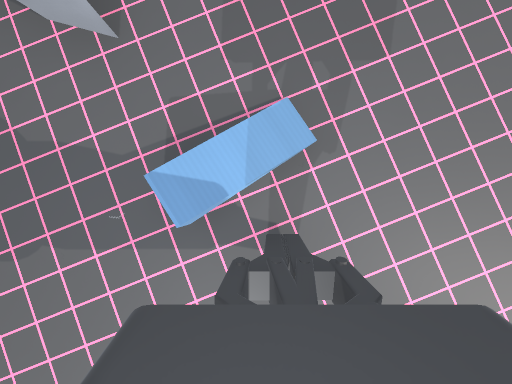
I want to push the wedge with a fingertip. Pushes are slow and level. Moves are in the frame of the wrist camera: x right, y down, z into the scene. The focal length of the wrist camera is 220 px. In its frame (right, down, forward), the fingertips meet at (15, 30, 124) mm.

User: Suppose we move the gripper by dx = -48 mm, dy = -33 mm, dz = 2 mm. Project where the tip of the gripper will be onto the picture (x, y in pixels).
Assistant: (198, 186)

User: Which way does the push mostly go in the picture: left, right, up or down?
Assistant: left

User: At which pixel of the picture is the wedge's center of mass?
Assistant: (221, 169)

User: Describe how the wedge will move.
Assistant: It slides, and turns clockwise by about 30° (seen from above).
